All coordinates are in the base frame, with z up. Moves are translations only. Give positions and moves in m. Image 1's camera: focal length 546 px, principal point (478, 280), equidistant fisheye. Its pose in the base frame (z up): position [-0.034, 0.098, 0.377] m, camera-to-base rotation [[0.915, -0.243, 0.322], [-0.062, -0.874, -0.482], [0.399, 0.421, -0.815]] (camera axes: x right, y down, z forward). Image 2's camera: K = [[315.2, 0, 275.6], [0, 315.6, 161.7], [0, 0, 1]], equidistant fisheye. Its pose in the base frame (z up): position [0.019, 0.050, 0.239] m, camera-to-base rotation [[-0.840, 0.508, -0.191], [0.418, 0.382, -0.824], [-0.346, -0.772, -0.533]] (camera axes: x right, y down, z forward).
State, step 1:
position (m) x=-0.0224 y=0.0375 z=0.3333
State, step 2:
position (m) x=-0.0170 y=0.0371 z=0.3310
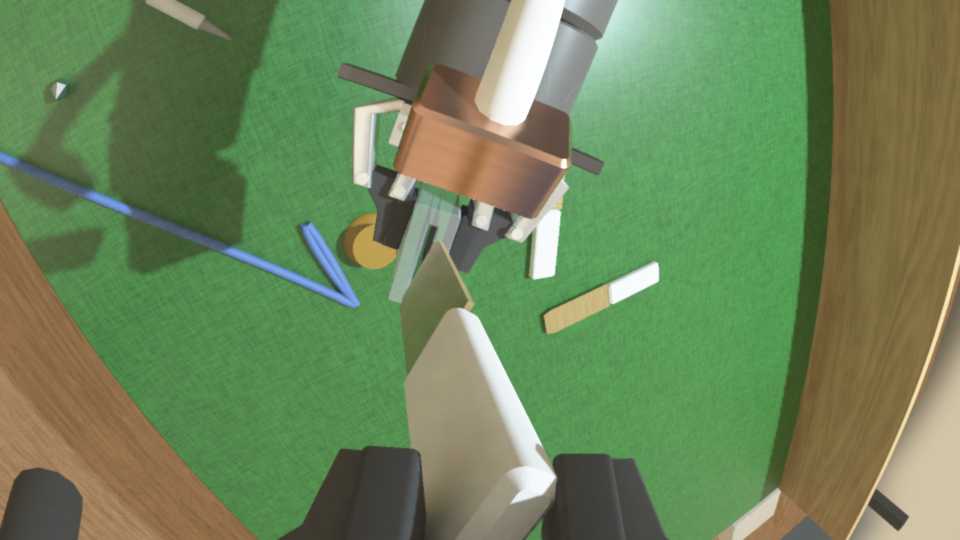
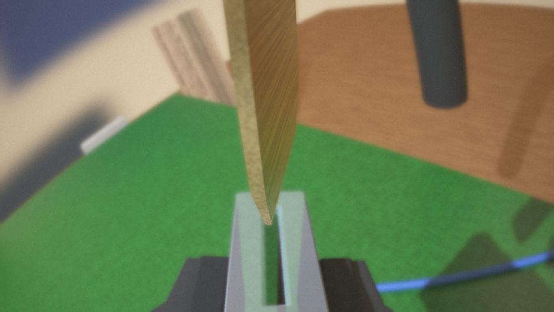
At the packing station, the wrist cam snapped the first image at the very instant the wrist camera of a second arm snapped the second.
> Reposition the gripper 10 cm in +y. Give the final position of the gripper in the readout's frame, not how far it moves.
x=-0.0170 y=0.1371 z=0.3310
